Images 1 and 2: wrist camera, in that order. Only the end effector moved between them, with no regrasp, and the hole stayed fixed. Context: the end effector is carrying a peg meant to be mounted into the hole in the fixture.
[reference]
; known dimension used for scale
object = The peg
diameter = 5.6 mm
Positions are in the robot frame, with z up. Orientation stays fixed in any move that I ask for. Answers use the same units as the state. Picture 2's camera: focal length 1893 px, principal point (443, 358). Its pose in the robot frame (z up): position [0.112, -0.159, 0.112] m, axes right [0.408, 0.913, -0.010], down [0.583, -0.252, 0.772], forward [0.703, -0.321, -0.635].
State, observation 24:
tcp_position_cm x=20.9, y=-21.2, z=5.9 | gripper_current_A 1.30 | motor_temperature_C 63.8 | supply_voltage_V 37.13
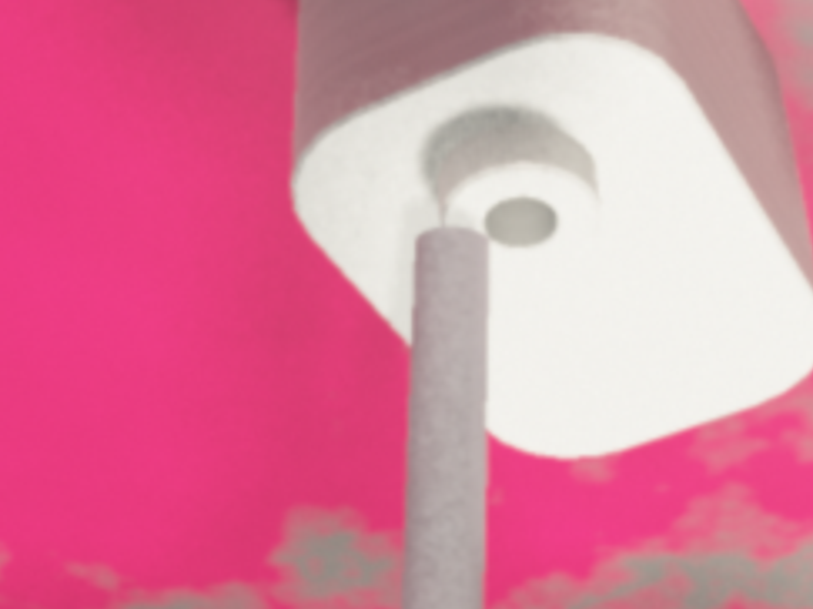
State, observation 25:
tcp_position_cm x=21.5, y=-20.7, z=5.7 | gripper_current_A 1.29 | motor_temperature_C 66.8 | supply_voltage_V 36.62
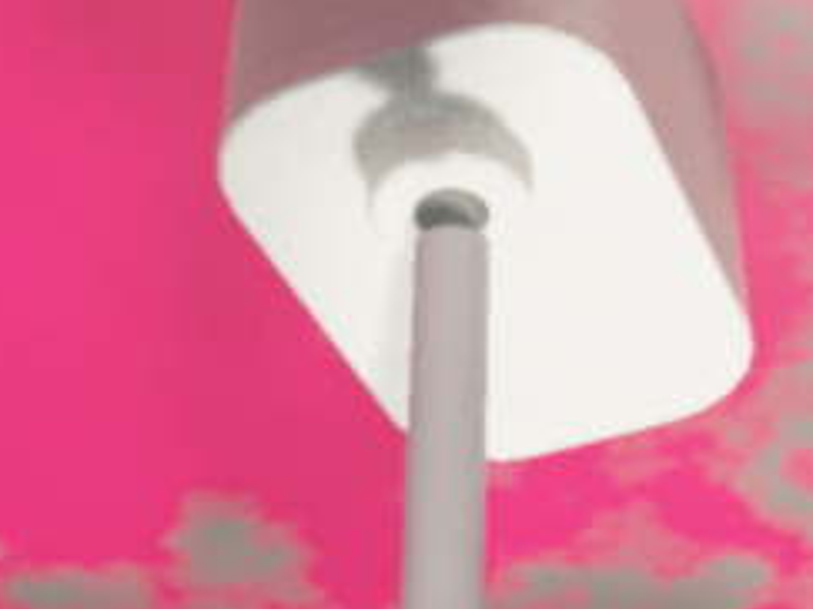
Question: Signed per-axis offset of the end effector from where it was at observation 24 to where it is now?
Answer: x=0.6, y=0.5, z=-0.2
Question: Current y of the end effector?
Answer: -20.7 cm
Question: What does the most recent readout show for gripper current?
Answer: 1.29 A
